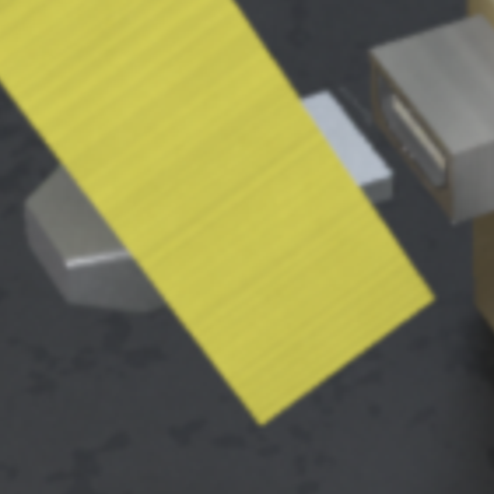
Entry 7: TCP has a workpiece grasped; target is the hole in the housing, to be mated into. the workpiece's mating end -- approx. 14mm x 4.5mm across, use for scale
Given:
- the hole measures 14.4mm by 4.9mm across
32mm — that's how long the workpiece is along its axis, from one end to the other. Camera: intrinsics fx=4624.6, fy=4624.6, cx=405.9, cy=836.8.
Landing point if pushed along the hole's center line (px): (412, 134)
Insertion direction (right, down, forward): [0.90, -0.34, 0.28]
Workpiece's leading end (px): (362, 151)
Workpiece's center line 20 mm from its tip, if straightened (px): (167, 214)
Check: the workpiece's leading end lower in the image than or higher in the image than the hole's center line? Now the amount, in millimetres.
0 mm
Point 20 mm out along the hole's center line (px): (218, 199)
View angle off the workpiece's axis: 71 degrees
